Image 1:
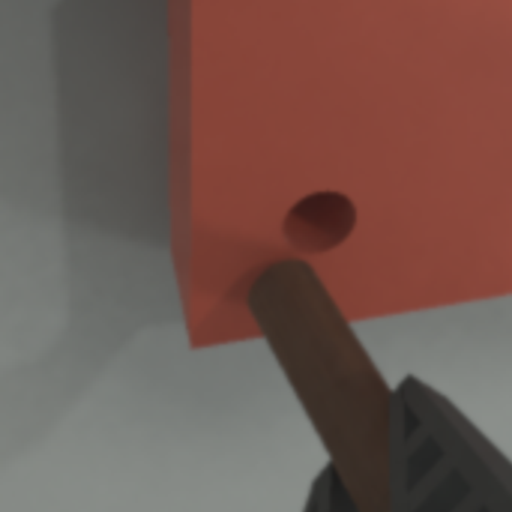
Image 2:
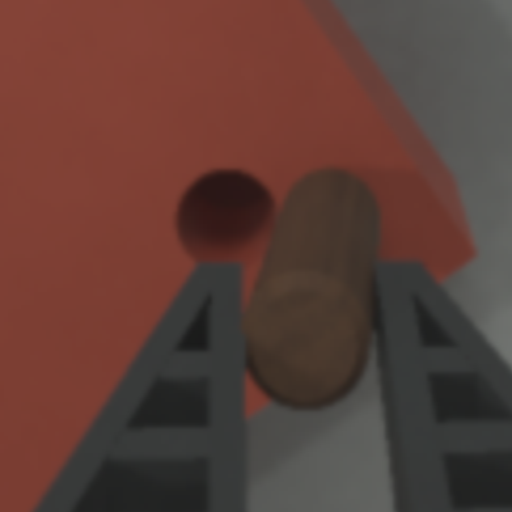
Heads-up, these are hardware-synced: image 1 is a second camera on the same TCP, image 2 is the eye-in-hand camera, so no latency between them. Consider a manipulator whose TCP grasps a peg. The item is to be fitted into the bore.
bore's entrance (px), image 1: (319, 222)
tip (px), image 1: (279, 284)
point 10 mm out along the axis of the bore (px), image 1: (341, 276)
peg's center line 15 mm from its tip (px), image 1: (329, 369)
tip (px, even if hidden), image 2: (331, 218)
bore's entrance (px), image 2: (227, 220)
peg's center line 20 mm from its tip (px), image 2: (317, 281)
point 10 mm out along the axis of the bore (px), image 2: (223, 267)
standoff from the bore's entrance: 1 mm
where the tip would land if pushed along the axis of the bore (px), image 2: (331, 214)
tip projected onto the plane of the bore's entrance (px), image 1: (277, 280)
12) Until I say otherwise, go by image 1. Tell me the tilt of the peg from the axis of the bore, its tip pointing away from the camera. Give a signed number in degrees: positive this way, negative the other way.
-4
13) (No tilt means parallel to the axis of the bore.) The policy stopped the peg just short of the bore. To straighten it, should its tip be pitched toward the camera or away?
Its tip should be pitched away from the camera.
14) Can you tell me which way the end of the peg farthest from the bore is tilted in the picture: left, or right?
Right
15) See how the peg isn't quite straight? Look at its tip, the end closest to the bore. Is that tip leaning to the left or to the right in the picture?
Left
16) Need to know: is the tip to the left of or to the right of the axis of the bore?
left
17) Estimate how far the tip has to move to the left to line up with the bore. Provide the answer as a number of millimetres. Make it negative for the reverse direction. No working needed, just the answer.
-7
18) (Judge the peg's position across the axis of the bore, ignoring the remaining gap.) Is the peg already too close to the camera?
No
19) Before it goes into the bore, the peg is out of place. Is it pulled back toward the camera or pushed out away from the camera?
Pushed out
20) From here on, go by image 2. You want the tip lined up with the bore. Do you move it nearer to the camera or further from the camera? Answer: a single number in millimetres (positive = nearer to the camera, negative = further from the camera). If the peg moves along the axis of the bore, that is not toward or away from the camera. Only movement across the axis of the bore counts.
0
